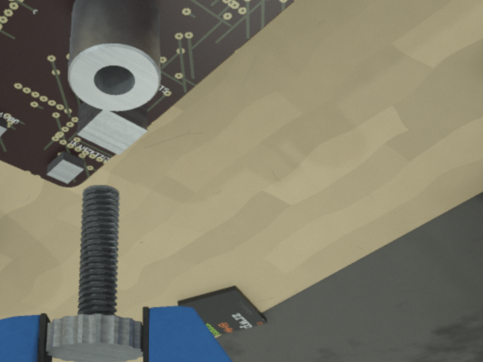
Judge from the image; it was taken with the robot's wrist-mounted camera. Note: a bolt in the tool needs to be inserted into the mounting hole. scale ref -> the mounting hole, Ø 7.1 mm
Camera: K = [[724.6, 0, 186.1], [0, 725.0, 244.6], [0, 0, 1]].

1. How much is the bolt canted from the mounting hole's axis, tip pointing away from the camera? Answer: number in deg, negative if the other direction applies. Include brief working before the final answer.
If it were straight, the bolt would be seen about 54° from end-on
It's seen about 65° from end-on
Its tail end leans 65 - 54 = 11° away from the camera, so its tip points towards the camera
Answer: -11
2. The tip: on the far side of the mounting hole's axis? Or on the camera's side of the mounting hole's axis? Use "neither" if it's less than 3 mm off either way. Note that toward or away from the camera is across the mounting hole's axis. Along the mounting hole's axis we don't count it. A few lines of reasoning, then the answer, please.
Tip at (101, 192), mounting hole at (114, 80)
Gap along the axis ≈ 22.2 mm
Pushed straight in, it lands at (104, 89)
Its miss has a component of 9.2 px away from the camera
Scale that way ≈ 4.15 px/mm
Offset = 9.2 / 4.15 = 2.2 mm
Answer: neither
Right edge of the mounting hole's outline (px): (135, 81)
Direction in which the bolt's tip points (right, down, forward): [-0.01, -0.94, 0.35]
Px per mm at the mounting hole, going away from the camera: 4.2
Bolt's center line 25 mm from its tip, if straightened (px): (96, 336)
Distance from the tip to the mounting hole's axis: 2.8 mm
